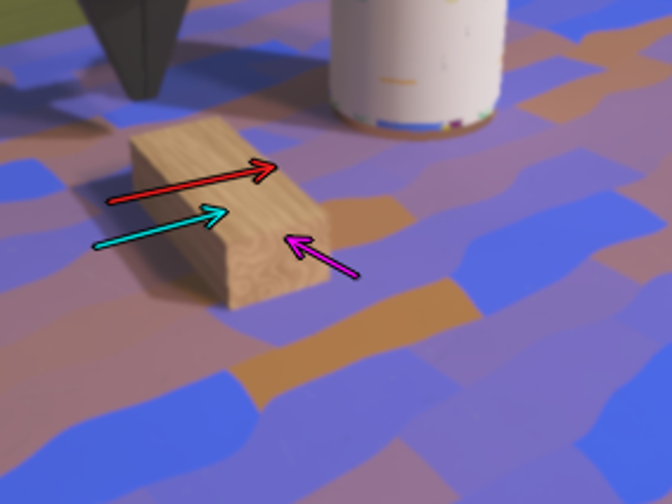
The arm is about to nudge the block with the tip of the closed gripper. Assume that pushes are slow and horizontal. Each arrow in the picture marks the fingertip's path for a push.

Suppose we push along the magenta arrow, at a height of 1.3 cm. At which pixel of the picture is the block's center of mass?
(223, 204)

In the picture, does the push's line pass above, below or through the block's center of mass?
Through it

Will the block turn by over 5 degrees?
No.
